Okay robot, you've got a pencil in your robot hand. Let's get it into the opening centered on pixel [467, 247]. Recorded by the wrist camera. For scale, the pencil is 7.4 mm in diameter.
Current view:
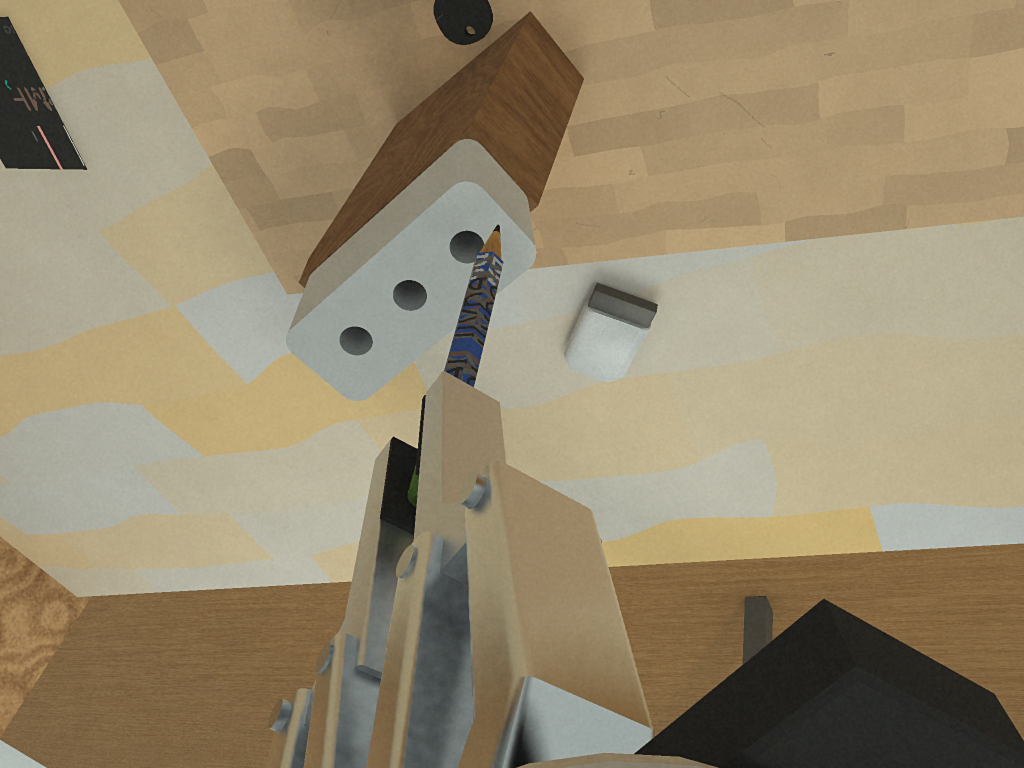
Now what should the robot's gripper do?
Tilt the pencil's back end 10° right and 13° closer to the camera, pivoting on its leading end. Move the pencil 8.1 mm left and 8.6 mm farther from the camera. Then push it straight in.
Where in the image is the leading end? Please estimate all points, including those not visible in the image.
[498, 225]
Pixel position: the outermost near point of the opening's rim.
[466, 230]
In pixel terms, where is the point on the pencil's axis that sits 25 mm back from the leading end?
[482, 287]
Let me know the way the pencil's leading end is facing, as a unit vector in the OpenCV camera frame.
[0.14, -0.70, 0.70]
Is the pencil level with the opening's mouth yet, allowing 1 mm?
no
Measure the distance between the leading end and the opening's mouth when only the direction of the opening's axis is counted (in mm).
7.1
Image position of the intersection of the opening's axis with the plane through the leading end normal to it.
[466, 258]
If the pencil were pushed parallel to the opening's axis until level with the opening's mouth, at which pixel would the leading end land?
[497, 215]
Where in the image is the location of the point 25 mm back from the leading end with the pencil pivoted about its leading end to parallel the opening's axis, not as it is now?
[501, 267]
